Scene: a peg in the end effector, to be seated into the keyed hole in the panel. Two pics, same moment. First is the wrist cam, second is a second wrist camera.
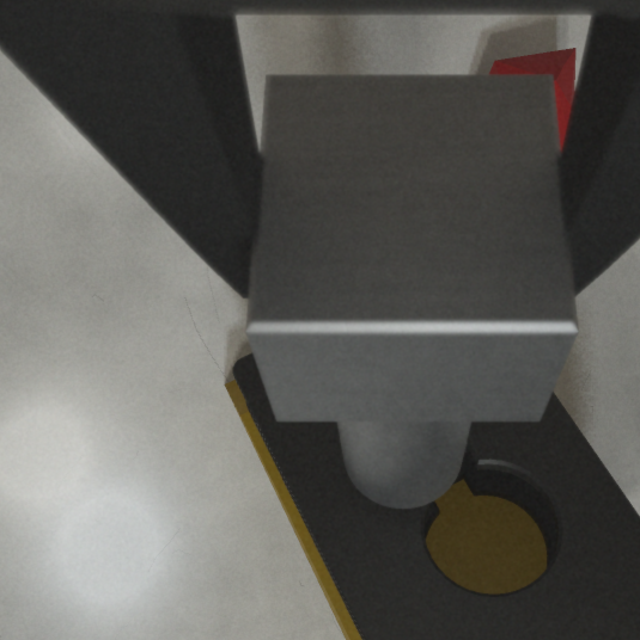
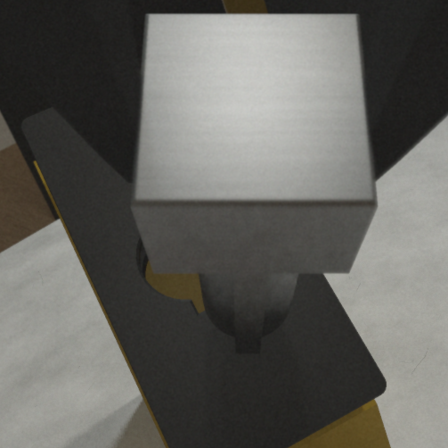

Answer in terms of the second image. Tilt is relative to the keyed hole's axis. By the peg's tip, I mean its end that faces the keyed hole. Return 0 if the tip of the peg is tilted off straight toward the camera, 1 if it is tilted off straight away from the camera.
0

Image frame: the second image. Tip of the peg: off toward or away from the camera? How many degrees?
Toward, 4°

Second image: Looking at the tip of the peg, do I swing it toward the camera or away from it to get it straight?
Away

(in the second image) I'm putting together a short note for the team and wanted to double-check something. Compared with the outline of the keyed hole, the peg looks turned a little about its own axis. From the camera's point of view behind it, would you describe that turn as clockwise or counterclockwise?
Clockwise

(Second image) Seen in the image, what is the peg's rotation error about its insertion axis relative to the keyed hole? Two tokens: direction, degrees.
clockwise 28

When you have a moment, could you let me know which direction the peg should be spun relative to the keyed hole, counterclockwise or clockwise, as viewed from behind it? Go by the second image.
Counterclockwise

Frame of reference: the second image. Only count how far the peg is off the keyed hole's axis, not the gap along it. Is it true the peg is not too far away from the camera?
Yes

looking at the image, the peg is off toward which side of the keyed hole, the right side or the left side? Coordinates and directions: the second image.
the right side

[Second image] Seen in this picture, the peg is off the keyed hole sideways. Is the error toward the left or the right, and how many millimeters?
Toward the right, 24.1 mm

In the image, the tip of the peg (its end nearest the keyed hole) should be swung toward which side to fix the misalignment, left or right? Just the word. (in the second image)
left

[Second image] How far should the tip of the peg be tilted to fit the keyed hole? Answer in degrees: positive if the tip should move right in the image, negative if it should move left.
-2°
